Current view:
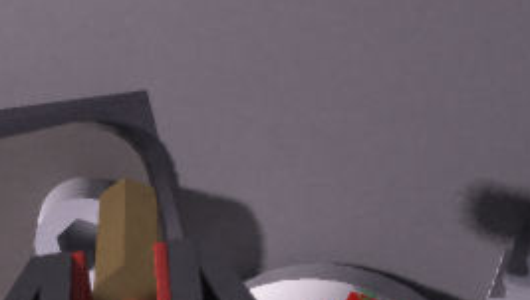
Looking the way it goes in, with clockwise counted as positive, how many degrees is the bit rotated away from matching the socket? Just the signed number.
+6
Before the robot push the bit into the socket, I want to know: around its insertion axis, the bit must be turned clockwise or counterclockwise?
Counterclockwise
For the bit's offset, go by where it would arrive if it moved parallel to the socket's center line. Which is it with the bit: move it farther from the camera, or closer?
Move it farther from the camera, 16 mm.
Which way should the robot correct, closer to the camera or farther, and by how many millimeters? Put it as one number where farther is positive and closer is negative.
+16 mm
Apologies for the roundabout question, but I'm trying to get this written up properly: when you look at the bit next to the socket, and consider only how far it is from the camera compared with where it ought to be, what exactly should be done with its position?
Move it farther from the camera
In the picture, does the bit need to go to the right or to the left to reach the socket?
It needs to go to the left.
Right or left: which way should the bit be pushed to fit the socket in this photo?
It should be pushed to the left.
